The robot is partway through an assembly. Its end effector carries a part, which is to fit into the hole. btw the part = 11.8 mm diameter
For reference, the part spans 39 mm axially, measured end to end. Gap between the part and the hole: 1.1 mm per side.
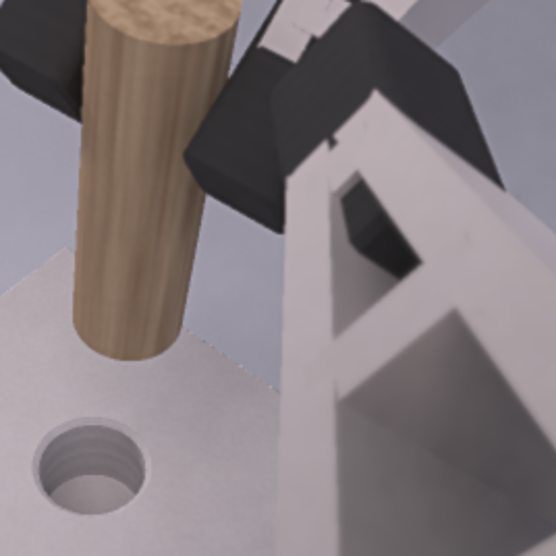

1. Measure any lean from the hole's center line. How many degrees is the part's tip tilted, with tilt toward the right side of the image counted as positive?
-3°

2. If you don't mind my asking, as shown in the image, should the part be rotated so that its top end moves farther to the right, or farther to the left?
Its top end should move 3° farther to the left.

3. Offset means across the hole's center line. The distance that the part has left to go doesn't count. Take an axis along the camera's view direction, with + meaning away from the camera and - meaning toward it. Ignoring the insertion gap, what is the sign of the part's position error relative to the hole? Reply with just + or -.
-

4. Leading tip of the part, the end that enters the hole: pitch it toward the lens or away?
Toward the lens

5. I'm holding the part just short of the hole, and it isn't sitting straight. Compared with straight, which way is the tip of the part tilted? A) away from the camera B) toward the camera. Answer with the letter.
A

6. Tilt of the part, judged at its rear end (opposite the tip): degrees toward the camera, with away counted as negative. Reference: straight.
2°

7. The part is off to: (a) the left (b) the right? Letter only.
b
